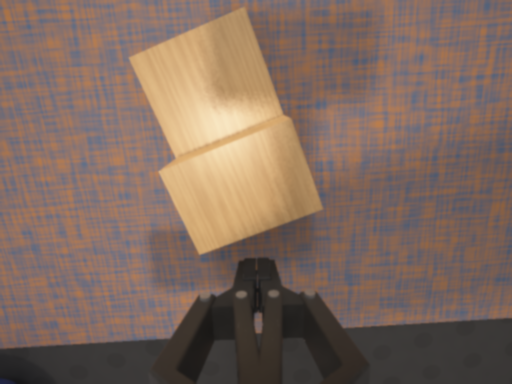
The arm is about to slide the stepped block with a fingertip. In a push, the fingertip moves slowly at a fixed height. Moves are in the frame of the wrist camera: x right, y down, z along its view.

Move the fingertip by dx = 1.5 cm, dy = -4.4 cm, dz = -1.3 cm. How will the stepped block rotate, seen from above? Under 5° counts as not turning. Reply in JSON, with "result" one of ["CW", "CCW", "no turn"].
{"result": "CCW"}

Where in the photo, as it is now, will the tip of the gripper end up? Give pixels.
[286, 190]

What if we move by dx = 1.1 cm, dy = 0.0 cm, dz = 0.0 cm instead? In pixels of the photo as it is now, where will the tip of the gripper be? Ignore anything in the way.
[278, 273]

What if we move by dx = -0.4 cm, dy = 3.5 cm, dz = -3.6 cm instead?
[248, 379]
